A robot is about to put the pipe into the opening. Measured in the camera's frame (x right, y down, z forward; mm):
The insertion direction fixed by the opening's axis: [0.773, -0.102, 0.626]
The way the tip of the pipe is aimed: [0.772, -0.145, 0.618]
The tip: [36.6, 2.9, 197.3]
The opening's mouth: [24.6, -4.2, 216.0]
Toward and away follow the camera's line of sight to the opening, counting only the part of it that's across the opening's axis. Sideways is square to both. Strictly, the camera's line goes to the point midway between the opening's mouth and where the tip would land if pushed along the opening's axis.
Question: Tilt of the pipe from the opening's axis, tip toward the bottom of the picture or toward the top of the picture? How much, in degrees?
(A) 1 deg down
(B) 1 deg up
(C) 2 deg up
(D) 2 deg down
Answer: C
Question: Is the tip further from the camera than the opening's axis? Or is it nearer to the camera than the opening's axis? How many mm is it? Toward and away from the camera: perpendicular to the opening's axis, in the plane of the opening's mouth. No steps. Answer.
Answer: Nearer, 21.2 mm
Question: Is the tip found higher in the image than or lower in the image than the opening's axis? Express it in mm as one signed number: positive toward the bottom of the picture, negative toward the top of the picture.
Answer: 9.1
